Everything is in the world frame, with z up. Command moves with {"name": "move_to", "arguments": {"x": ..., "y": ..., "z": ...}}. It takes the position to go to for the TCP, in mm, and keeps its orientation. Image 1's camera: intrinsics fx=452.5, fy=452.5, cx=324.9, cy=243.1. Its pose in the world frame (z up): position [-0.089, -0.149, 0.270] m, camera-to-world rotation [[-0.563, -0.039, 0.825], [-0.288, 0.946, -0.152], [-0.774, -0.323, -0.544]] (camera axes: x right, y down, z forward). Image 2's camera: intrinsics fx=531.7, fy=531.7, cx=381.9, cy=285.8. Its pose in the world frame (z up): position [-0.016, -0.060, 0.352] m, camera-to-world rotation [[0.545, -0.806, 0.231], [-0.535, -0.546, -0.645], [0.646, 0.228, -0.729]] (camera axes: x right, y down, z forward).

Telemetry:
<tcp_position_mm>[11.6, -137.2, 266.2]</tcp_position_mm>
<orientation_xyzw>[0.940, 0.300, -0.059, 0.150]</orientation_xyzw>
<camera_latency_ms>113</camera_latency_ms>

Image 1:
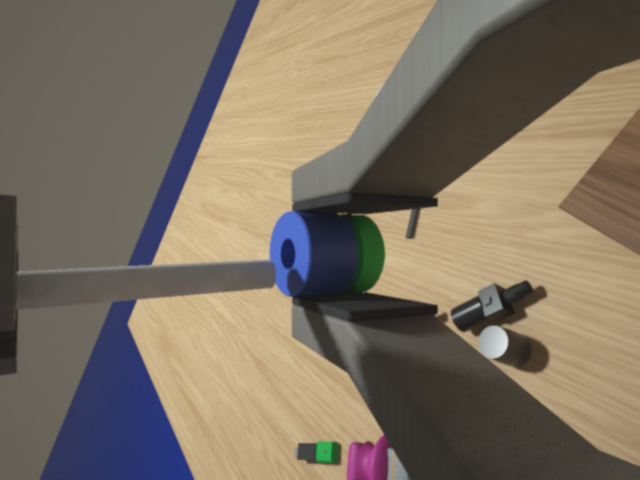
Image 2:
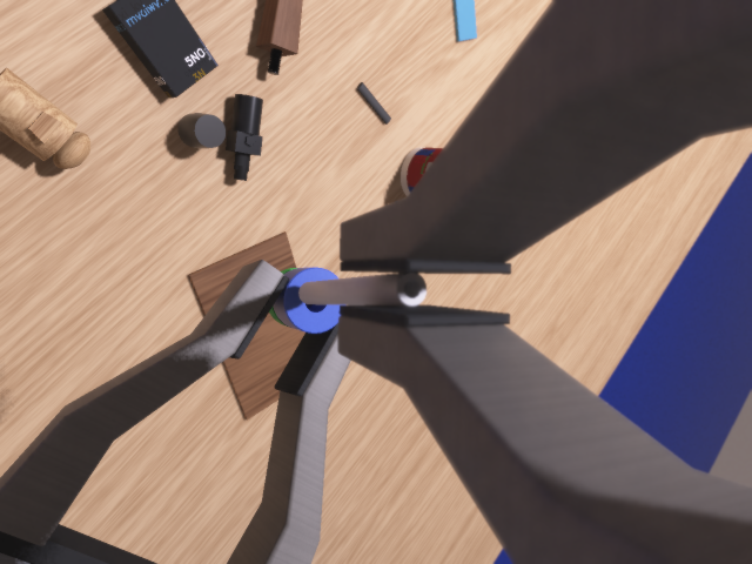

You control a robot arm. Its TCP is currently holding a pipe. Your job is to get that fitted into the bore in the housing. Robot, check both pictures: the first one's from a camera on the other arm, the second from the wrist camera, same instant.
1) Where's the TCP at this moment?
[11.6, -137.2, 266.2]

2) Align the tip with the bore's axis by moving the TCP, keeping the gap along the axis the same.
{"name": "move_to", "arguments": {"x": 11.9, "y": -141.7, "z": 267.7}}
